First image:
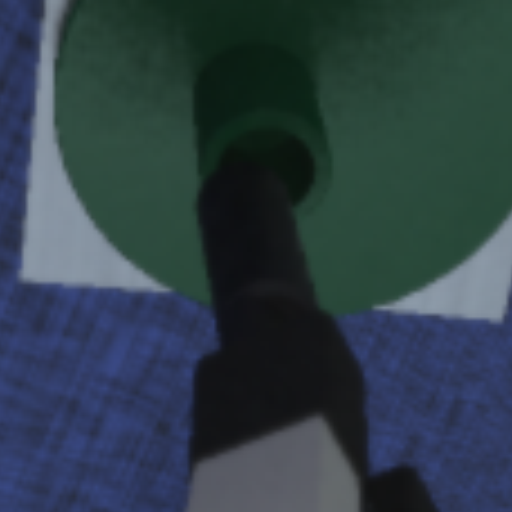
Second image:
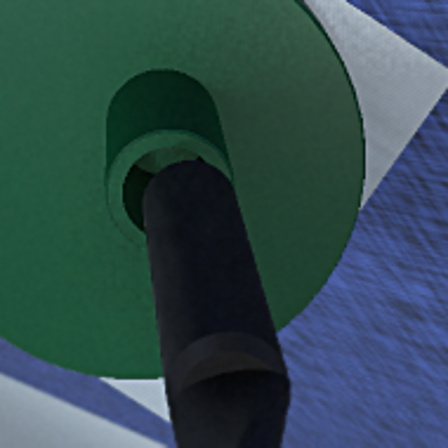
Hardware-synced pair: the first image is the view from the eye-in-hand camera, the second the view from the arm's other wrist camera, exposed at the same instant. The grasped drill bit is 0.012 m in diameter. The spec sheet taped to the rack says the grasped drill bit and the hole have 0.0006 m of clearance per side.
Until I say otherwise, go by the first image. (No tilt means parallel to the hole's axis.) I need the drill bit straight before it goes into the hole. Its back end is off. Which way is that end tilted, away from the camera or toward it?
Toward the camera.
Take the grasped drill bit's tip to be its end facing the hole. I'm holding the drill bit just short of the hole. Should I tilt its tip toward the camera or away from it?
Toward the camera.
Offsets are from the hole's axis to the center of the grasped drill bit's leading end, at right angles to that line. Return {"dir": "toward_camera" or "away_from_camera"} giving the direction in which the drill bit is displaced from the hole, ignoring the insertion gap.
{"dir": "toward_camera"}
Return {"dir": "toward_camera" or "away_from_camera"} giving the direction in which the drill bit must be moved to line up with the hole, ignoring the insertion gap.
{"dir": "away_from_camera"}
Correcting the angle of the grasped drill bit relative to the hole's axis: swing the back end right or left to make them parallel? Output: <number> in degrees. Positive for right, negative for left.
-2
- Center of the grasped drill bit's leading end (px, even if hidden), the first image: [241, 201]
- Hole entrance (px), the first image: [266, 172]
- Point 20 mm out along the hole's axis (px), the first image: [277, 241]
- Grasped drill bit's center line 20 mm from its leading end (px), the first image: [256, 266]
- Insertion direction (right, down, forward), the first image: [-0.09, -0.60, 0.79]
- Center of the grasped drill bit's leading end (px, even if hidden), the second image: [188, 200]
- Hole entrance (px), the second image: [170, 193]
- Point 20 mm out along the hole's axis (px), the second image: [179, 269]
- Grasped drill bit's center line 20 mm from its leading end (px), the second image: [207, 290]
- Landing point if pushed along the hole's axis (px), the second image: [184, 170]
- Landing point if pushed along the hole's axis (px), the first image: [237, 171]
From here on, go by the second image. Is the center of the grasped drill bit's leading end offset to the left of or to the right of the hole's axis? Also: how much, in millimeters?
2.2 mm right
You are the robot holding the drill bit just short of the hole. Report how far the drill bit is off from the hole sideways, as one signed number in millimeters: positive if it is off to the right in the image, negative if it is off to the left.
+2.2 mm
